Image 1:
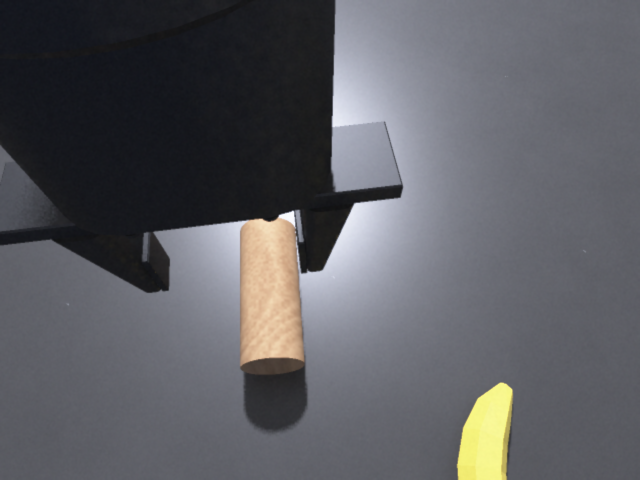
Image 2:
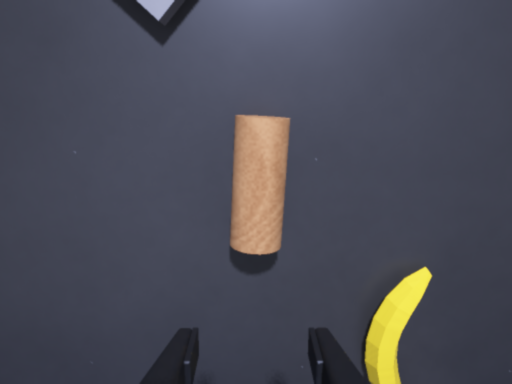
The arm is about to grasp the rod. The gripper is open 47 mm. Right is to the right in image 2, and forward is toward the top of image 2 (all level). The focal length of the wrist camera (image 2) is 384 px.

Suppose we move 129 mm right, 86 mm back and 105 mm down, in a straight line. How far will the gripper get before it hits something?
All the way
